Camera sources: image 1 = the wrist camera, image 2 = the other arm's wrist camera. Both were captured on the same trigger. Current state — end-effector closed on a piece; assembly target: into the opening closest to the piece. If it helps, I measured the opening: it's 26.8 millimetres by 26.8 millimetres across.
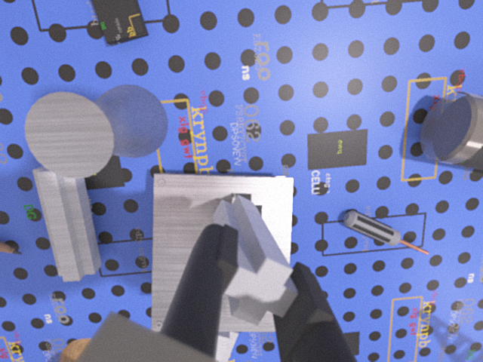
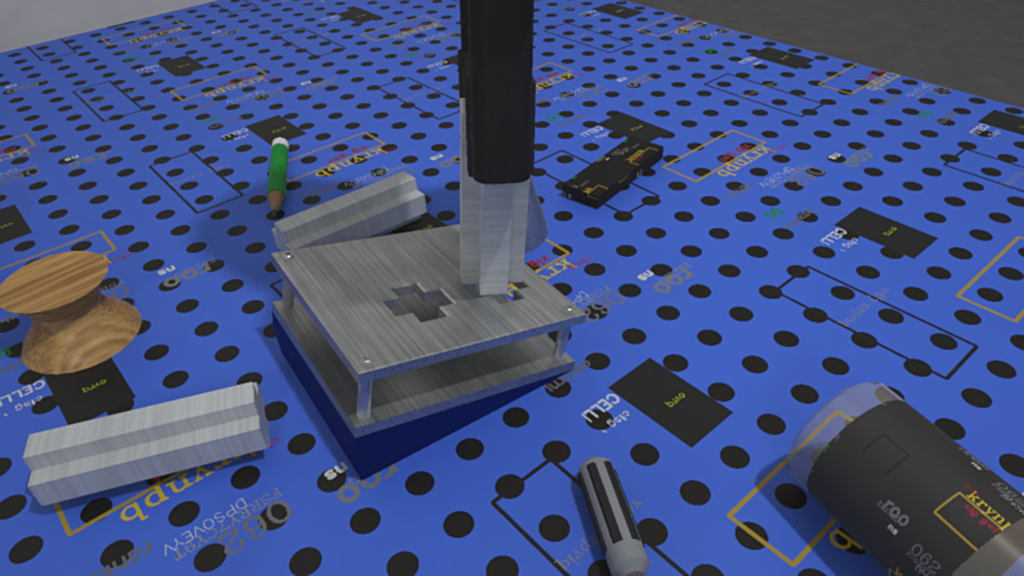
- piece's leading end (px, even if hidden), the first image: [235, 215]
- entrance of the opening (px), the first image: [241, 214]
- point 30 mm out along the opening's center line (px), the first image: [243, 223]
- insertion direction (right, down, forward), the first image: [-0.05, -0.05, 1.00]
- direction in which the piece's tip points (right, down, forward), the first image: [-0.14, -0.24, 0.96]
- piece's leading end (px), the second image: [490, 275]
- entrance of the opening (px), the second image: [495, 285]
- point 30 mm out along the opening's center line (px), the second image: [505, 223]
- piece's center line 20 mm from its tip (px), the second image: [492, 239]
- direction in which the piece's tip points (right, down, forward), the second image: [-0.05, 0.75, 0.66]
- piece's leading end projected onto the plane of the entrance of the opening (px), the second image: [489, 281]
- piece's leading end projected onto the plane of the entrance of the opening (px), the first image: [235, 214]

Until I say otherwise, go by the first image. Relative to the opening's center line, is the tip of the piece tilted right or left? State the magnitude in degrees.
5.3° left

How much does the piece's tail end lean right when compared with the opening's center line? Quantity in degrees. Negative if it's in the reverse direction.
5.3

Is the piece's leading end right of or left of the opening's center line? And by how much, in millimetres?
4 mm left

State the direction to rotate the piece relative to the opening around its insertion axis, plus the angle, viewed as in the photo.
counterclockwise, 26.8°

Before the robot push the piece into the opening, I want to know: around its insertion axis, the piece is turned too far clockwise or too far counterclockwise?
Too far clockwise

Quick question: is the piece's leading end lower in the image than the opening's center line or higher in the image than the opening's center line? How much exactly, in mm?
0 mm

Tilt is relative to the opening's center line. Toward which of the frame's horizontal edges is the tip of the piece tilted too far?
Toward the top edge

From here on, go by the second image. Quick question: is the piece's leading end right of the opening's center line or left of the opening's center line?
left
